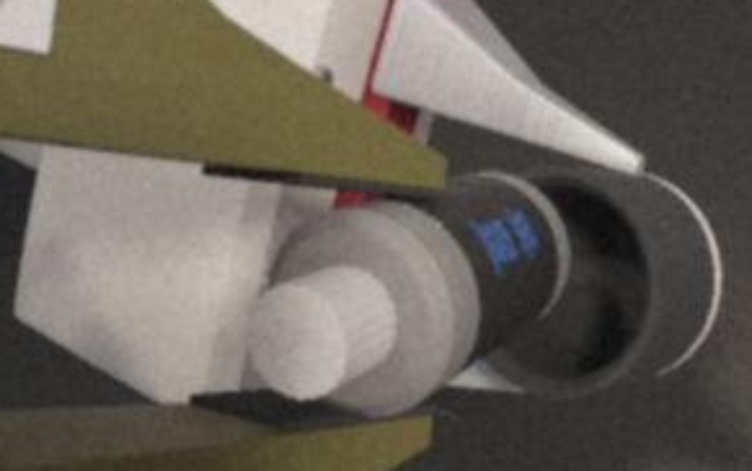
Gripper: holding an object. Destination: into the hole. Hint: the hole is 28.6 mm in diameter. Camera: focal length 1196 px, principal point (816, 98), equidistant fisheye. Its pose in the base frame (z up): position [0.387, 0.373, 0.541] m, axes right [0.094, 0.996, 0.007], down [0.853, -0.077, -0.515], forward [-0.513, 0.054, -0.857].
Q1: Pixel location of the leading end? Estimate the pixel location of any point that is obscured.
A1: (497, 250)
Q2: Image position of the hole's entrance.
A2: (553, 282)
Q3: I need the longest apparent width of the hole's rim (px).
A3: 197 px
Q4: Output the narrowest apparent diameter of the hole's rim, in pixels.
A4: 169 px
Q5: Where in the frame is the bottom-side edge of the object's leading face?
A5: (505, 315)
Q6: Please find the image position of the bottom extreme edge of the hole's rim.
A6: (562, 380)
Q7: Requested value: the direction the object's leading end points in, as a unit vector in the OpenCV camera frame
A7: [0.07, -0.03, 1.00]
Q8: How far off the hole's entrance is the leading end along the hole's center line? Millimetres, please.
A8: 3 mm
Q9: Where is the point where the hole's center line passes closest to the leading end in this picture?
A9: (544, 283)
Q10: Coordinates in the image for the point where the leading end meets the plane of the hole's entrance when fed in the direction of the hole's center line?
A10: (506, 250)
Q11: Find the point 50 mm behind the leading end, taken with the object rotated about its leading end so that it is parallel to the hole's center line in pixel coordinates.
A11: (263, 258)
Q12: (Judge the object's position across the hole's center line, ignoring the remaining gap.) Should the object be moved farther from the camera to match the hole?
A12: No
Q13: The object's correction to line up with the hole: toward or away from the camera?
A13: Toward
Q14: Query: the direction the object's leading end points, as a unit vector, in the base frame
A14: [-0.53, 0.13, -0.84]
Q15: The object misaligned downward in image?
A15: No
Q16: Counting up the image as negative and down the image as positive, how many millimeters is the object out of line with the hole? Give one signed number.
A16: -5 mm
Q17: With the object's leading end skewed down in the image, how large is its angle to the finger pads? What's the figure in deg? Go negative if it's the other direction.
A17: -9
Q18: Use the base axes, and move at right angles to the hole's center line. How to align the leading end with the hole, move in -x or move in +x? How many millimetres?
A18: +x, 6 mm
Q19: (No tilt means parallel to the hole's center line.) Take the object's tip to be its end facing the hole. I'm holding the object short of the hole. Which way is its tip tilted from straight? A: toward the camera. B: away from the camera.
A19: B
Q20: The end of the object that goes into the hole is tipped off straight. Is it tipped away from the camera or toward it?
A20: away
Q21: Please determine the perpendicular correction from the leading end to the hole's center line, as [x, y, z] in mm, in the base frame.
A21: [5.8, 7.2, 0.2]
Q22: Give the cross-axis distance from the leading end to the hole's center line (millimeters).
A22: 9 mm
